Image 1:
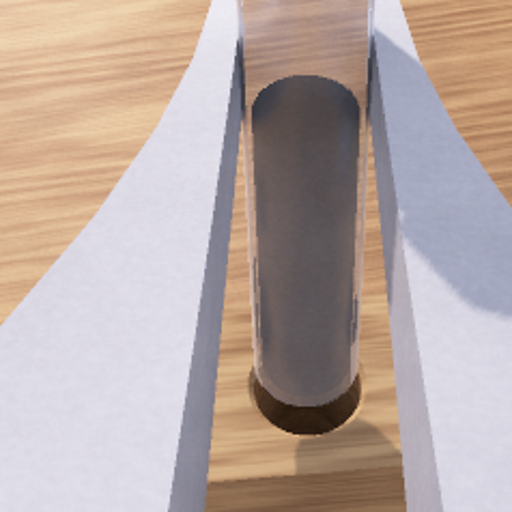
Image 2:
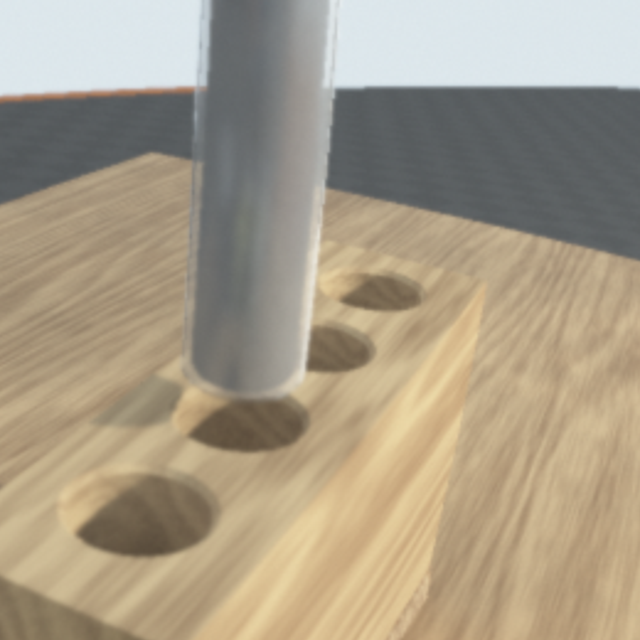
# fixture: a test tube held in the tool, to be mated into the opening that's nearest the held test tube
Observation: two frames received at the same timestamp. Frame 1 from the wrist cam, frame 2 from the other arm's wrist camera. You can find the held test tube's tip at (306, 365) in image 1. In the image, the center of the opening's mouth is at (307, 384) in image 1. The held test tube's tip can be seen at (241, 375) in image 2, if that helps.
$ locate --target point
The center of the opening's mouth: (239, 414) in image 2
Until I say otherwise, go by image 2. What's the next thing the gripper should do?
It's lined up and straight, so push it straight in.
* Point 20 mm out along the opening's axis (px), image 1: (307, 299)
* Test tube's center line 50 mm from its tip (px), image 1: (305, 114)
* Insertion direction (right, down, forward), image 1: [0.00, 0.76, 0.65]
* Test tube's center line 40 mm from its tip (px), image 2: (267, 45)
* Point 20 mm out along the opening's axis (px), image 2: (253, 263)
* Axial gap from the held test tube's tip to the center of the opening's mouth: 5 mm
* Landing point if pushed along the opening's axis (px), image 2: (238, 413)
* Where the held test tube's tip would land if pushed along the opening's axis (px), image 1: (306, 385)
